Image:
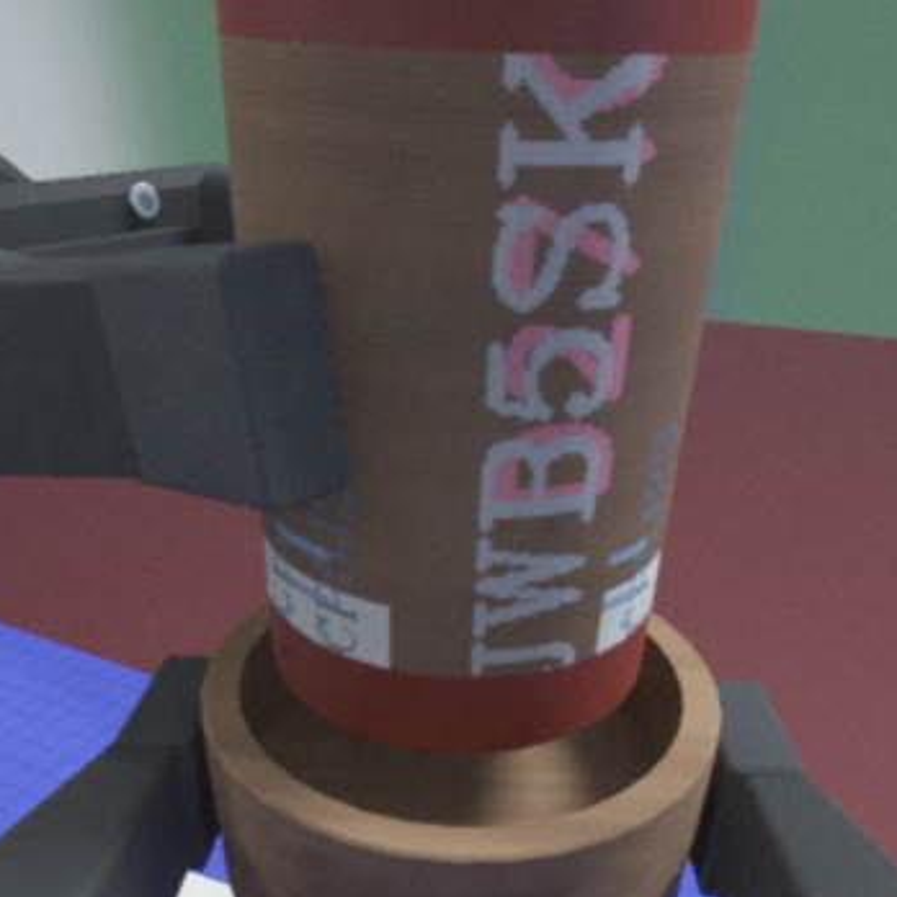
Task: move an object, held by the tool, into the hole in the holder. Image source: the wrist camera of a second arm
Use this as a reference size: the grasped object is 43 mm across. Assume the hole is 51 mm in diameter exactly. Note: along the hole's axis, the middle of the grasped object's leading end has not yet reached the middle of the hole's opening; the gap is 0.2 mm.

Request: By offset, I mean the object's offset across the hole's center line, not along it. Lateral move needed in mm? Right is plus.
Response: 0.7 mm
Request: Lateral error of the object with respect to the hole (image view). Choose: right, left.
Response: Left
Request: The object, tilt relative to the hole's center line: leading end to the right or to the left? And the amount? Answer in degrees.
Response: Left, 0.1 degrees
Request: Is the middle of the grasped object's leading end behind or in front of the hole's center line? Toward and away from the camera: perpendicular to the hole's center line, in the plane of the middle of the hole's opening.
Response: Behind
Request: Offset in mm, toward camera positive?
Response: -4.4 mm
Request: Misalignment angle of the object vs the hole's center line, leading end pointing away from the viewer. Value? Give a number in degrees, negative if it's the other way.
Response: -0.1
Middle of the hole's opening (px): [461, 674]
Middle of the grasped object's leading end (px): [456, 651]
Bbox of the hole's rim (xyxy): [239, 568, 683, 827]
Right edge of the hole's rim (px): [680, 684]
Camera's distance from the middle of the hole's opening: 11.2 cm
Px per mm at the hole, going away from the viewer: 4.9
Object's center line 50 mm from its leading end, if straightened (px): [476, 179]
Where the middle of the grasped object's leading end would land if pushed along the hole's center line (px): [456, 653]
